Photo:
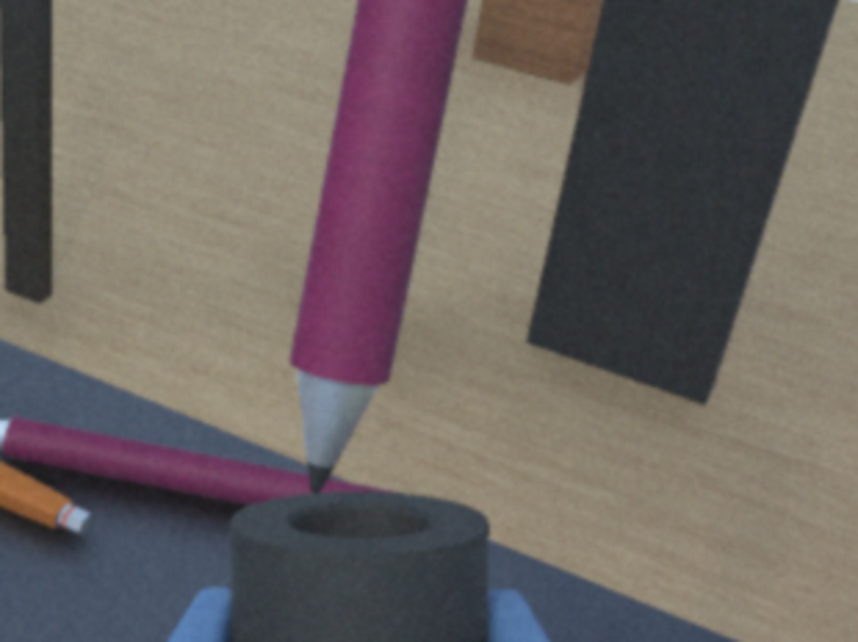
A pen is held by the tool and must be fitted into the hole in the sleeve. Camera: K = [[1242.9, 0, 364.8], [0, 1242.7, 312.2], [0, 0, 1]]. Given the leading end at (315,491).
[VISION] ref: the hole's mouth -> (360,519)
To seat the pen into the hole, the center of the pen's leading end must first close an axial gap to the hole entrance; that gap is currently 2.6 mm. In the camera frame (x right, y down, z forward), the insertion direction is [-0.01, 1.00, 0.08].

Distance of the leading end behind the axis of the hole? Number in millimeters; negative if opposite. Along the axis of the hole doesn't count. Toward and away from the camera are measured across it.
+2
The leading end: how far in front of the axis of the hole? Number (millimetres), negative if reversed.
-2
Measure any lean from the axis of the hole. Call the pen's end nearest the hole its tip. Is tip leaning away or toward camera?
away
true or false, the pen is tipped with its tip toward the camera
false
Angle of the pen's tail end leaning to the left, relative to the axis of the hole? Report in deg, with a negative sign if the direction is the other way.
-11
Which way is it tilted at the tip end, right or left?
left
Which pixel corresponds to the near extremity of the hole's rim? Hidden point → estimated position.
(361,537)
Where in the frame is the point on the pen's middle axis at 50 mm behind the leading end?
(408,22)
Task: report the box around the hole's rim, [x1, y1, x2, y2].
[291, 503, 429, 536]
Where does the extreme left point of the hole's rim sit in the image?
(291,519)
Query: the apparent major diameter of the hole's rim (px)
138 px
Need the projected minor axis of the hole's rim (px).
33 px
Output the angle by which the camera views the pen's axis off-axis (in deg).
71°
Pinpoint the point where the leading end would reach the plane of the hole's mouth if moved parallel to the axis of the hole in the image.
(315,515)
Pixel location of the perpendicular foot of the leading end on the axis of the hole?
(360,495)
